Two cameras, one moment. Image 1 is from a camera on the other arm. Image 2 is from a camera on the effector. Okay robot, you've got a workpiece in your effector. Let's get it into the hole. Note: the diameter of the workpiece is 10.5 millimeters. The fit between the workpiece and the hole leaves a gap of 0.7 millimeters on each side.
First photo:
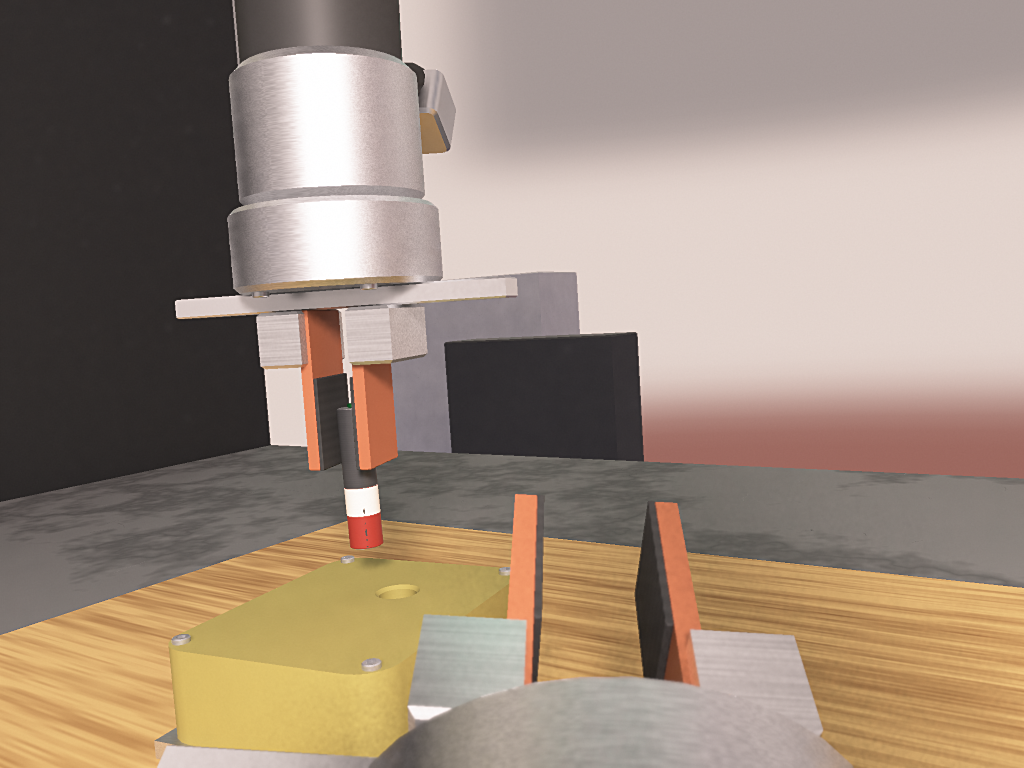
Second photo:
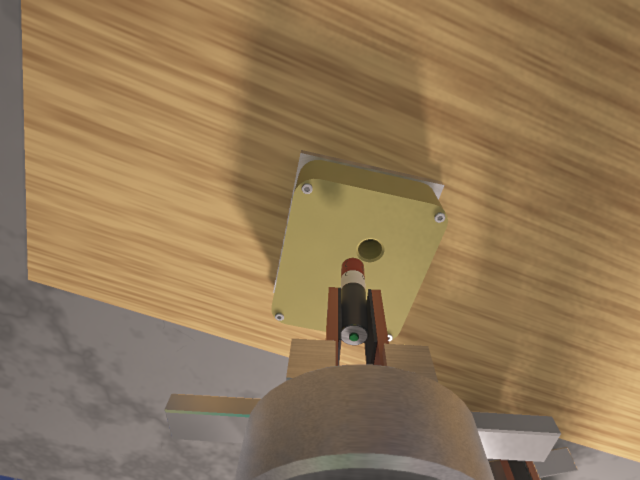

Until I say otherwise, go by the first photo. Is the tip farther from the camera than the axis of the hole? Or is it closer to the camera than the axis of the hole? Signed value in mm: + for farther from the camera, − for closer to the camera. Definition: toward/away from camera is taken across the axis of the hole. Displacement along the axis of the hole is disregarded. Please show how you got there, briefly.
The first photo: tip at [366, 545], hole at [397, 591]
The second photo: tip at [352, 266], hole at [370, 250]
Let g be the gap along the axis, d the offset away from the first photo's camera, and s the offset to the right in the first photo
s ≈ -8.4 mm
In the first photo it looks 15.2 mm out along the axis: 0.95 g + 0.3 d = 15.2
In the second photo it looks 6.4 mm out along the axis: 0.54 g - 0.83 d - 0.17 s = 6.4
Solving: g = 14.8 mm, d = 3.7 mm
Answer: +3.7
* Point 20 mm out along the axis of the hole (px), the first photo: [392, 529]
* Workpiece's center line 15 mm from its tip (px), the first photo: [362, 498]
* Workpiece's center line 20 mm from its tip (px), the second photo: [353, 293]
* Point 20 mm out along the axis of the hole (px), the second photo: [373, 274]
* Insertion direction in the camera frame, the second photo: [0.04, -0.51, 0.86]
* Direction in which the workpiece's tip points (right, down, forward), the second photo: [0.06, -0.50, 0.86]
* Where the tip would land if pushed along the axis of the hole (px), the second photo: [351, 249]
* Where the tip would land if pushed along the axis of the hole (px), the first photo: [370, 591]

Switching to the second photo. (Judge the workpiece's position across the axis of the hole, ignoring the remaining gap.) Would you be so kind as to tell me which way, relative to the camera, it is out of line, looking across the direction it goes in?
Toward the camera
